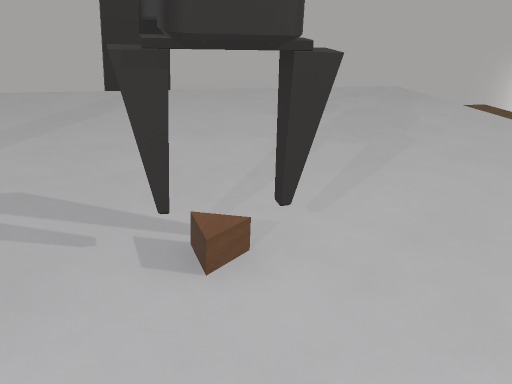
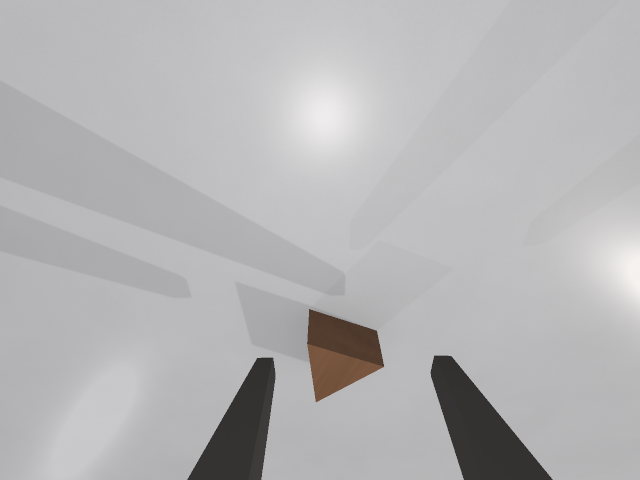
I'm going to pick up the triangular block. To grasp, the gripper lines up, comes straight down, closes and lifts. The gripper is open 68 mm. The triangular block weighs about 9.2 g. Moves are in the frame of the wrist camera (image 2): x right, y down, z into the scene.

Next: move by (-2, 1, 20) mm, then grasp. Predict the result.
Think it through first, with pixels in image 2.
Open fingertips: (276, 351) and (414, 349)
Their height above the table: 10 mm
Way in: clear.
The fingers overlap it by 12 mm from their tips.
Width at the pads: 33 mm
Once gripped, the pads press on it head-on.
Weight: about 9.2 g
Center of mass: (334, 353), 6 mm horizontally from the middle of where it's gripped
The pads can hold that.
Answer: It's held firmly, and lifts cleanly.

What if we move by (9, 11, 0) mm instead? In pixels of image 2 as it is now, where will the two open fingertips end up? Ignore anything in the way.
(295, 391) and (453, 390)
